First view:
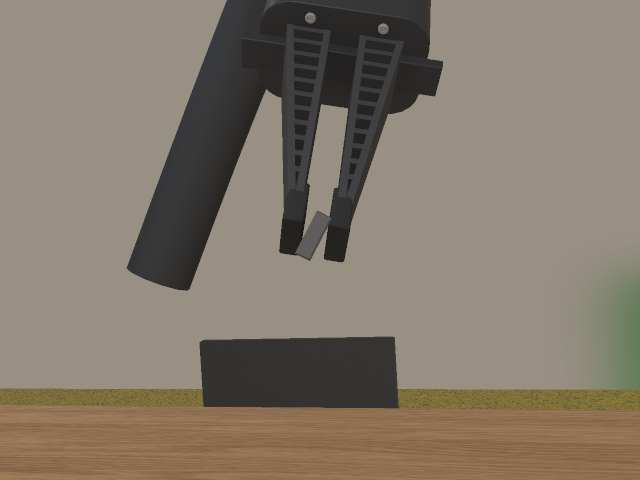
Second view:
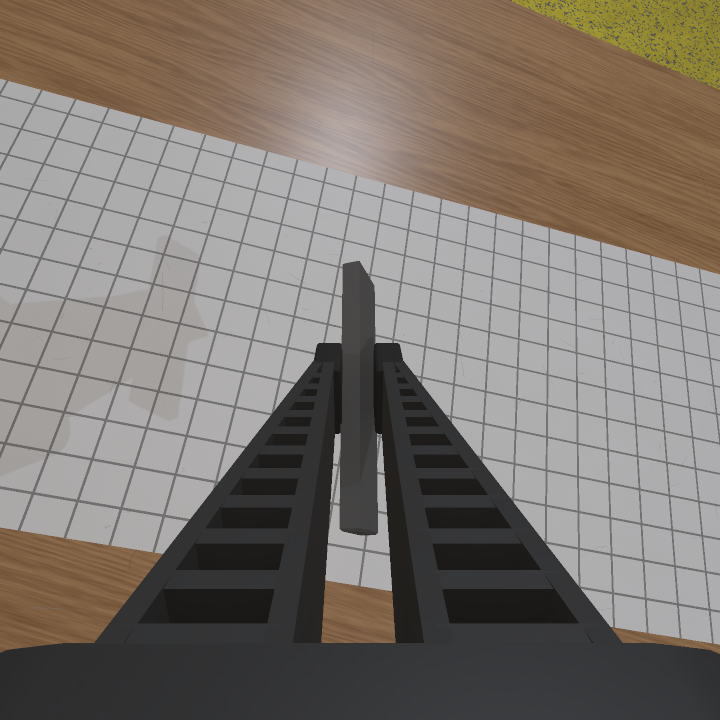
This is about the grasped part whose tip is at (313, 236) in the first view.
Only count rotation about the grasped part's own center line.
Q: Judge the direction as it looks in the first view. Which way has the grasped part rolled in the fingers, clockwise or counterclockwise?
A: clockwise
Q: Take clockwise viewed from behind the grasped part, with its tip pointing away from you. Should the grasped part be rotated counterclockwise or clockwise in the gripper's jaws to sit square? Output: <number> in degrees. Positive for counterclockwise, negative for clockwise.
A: -19
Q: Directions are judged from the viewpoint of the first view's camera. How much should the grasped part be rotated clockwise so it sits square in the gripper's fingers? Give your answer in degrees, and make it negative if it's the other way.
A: -19
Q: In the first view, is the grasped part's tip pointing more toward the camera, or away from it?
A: toward
